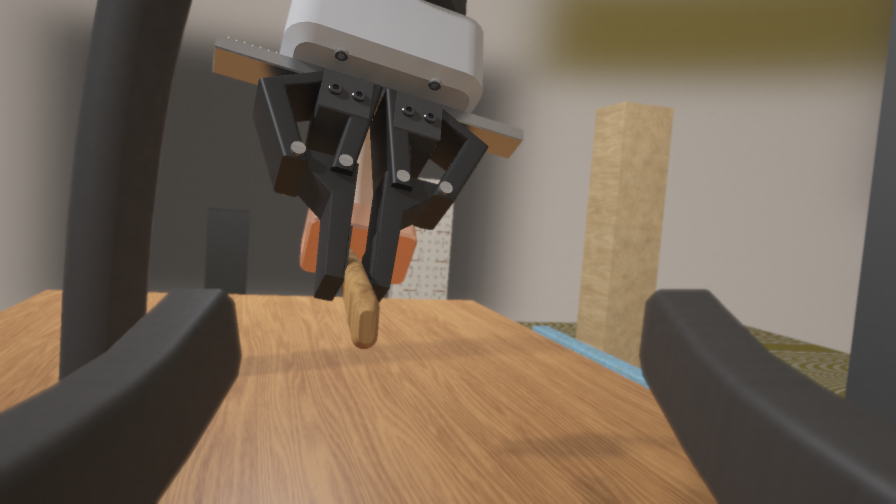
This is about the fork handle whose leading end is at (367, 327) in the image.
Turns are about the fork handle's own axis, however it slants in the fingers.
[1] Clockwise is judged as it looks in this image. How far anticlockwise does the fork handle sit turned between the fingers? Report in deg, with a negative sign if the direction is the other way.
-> 10.2

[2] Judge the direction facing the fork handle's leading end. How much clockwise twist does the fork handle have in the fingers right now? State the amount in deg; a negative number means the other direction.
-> -10.2
